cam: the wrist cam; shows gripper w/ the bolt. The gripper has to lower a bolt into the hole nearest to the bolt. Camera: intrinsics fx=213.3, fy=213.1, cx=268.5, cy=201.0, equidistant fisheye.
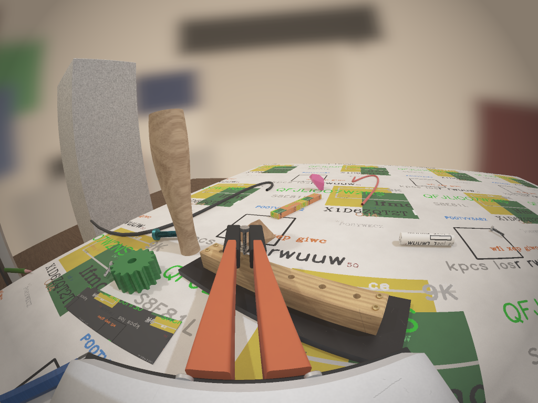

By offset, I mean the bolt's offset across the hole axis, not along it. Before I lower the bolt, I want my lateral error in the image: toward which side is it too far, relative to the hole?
The right.

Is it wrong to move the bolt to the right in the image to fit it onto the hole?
Yes

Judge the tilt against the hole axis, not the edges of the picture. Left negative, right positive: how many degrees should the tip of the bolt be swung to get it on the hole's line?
7°

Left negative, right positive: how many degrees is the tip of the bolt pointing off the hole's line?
-7°

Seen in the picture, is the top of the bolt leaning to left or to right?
right

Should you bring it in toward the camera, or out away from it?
In toward the camera

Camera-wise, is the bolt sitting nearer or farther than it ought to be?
farther
